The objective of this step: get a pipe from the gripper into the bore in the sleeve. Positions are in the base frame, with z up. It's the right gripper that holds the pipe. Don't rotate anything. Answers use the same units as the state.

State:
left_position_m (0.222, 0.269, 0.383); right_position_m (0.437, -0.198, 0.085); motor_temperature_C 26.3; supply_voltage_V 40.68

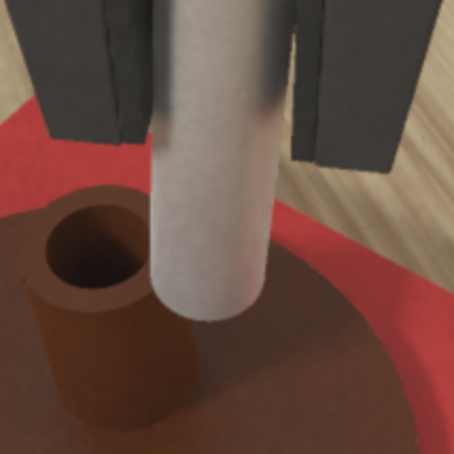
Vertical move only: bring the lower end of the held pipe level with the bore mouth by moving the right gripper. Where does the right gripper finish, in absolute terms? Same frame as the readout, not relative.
(0.437, -0.198, 0.080)
